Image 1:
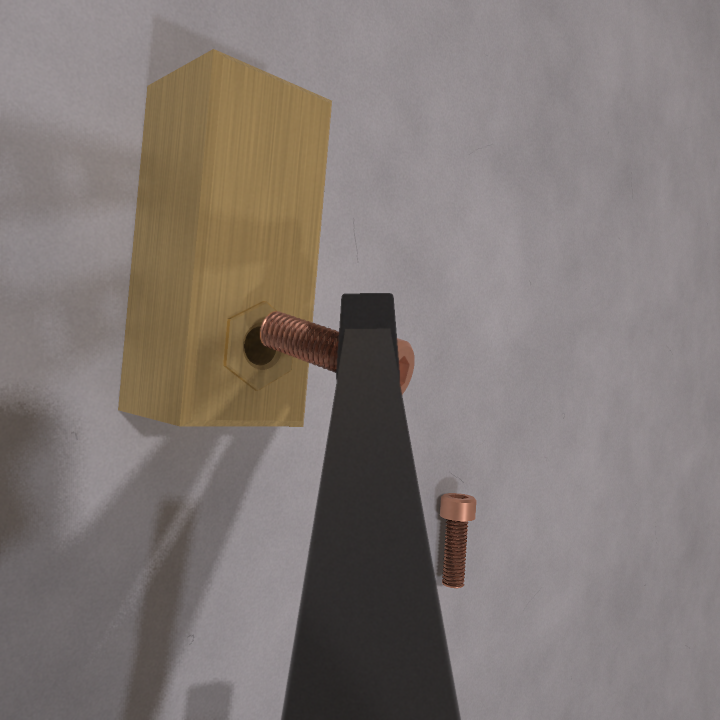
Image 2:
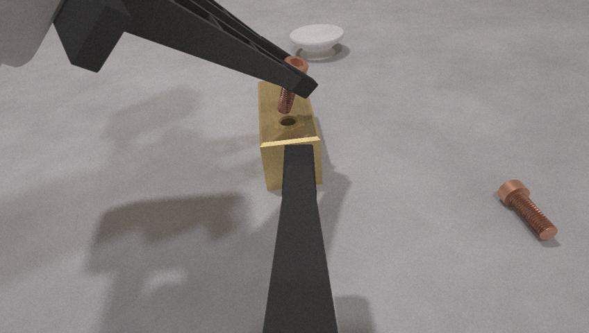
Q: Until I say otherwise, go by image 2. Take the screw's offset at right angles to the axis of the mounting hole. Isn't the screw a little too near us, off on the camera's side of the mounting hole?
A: No
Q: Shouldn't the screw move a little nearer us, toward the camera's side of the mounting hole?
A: Yes
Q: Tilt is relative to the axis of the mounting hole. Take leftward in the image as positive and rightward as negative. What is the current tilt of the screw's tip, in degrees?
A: 17°
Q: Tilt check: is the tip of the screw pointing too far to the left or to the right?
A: left
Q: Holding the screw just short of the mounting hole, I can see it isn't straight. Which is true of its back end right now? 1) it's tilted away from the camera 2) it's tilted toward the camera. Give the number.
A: 2
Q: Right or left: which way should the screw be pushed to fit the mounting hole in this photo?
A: It should be pushed to the right.
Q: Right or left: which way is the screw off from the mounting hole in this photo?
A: It's off to the left.
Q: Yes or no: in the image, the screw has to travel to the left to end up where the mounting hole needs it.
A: No
